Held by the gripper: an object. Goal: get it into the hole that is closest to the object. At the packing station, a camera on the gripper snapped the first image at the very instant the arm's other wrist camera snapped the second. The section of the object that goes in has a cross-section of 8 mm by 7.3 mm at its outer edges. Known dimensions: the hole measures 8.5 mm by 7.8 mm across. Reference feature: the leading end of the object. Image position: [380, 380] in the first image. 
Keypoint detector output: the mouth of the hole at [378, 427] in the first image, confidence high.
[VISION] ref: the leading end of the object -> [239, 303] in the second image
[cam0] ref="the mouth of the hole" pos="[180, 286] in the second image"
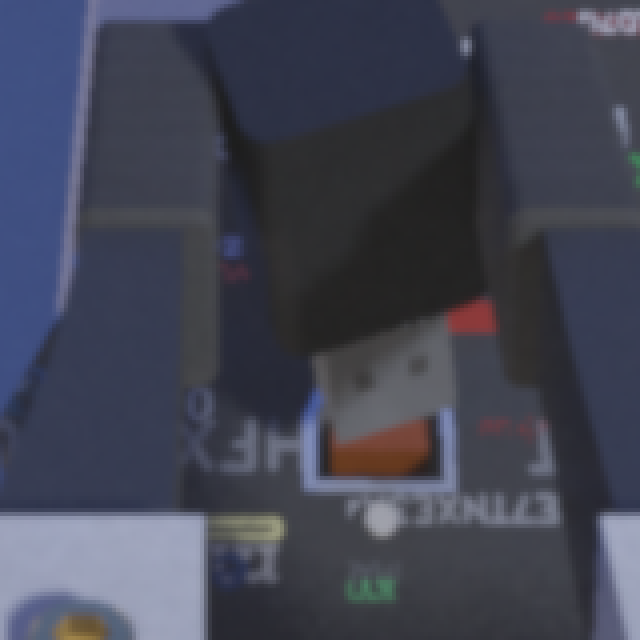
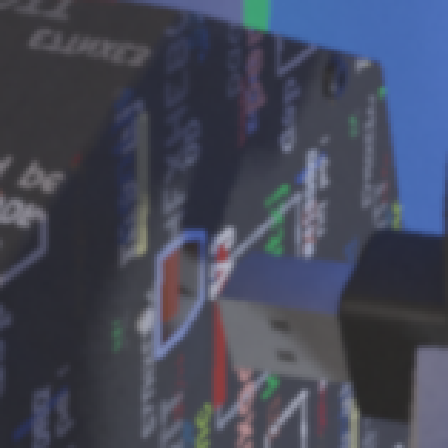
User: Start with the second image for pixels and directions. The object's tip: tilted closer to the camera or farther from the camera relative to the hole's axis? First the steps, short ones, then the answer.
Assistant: If it were straight, the object would be seen about 68° from end-on
It's seen about 66° from end-on
Its back end leans 68 - 66 = 2° closer to the camera, so its tip points farther from the camera
Final answer: farther

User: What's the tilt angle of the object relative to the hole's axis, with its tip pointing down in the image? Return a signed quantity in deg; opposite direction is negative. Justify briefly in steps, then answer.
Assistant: Tip at [239, 303]
10 mm back along its center line: [344, 317]
If it were straight, that would be at [344, 326]
The difference has a component of 8.6 px up in the image
At about 12.01 px/mm, that's 8.6 / 12.01 = 0.7 mm
Its back end leans asin(0.7 / 10) = 4° that way, so its tip points down in the image
Final answer: 4

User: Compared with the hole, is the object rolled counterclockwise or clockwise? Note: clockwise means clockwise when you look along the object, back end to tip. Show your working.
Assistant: Across its tip, its midline runs from [222, 332] to [255, 274]
Matched to the hole, that would run from [221, 321] to [256, 285]
So it's rolled about 18° counterclockwise
Final answer: counterclockwise
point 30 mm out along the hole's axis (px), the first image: [377, 134]
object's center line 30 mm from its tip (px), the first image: [338, 71]
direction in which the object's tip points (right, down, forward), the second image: [-0.94, -0.04, 0.33]
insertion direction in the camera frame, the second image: [-0.94, -0.12, 0.32]
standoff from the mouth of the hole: 6.0 mm
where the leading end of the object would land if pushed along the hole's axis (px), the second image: [178, 289]
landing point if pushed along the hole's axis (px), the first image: [380, 433]
